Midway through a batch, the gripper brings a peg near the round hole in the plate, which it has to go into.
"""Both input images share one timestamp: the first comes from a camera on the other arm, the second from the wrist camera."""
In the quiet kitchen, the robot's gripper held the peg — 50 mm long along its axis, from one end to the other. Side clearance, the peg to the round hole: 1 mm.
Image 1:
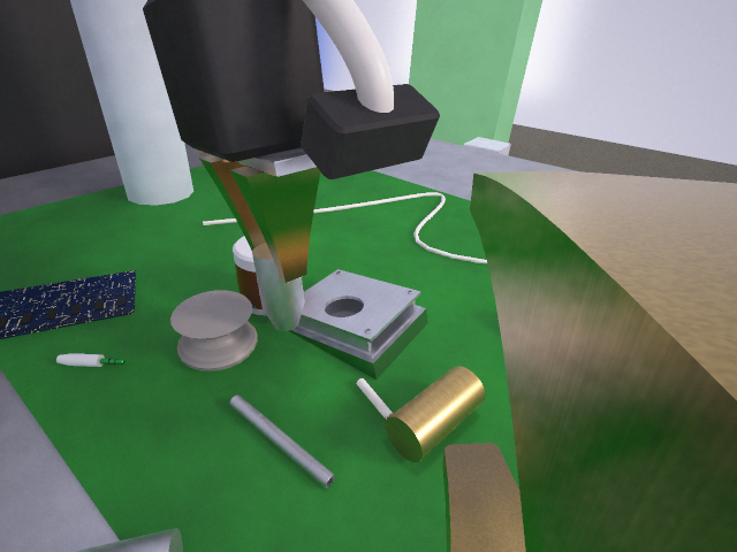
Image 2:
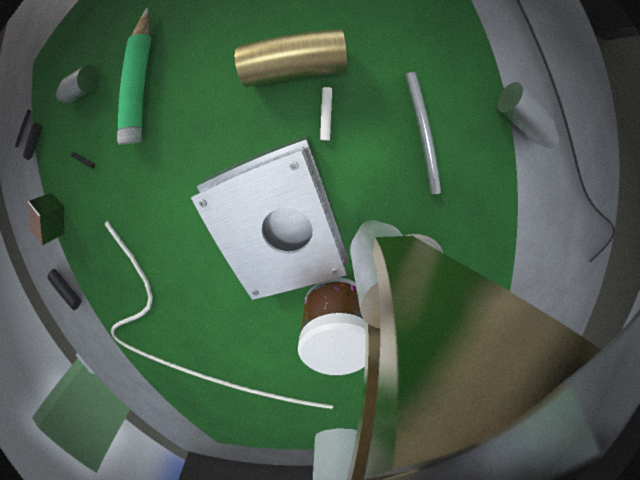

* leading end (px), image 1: (286, 324)
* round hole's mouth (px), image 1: (344, 306)
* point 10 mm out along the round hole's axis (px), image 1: (342, 293)
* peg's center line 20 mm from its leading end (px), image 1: (282, 296)
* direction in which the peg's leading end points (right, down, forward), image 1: [0.03, 0.88, 0.48]
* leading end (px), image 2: (372, 233)
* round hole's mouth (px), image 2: (286, 231)
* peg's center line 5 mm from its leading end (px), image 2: (373, 238)
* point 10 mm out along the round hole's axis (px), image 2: (284, 241)
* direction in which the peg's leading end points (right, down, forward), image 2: [0.01, -0.47, 0.88]
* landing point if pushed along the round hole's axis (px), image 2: (369, 227)
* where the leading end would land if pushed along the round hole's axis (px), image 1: (288, 333)
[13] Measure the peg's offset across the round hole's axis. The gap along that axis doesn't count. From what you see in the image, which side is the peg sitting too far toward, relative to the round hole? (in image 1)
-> The left
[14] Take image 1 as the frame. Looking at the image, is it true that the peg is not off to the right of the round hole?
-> Yes
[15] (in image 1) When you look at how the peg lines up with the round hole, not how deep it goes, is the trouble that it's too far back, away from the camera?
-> No
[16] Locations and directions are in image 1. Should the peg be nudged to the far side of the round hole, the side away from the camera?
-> Yes
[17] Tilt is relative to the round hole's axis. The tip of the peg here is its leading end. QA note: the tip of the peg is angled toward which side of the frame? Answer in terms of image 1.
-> Left
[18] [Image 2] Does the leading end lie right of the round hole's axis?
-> yes
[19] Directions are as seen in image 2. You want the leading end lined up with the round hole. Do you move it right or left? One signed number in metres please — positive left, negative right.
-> +0.0429
